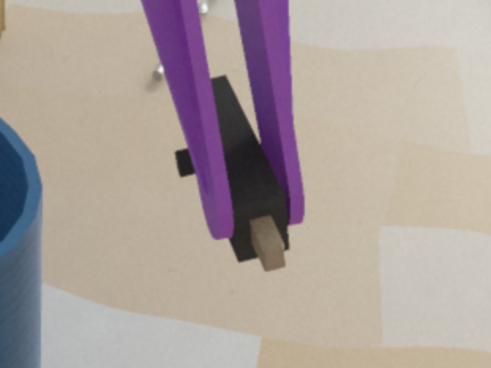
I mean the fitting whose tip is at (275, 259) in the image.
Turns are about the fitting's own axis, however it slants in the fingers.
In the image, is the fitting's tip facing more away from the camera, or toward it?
toward
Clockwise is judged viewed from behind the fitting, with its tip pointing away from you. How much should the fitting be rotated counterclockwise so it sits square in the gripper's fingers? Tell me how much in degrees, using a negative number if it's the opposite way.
4
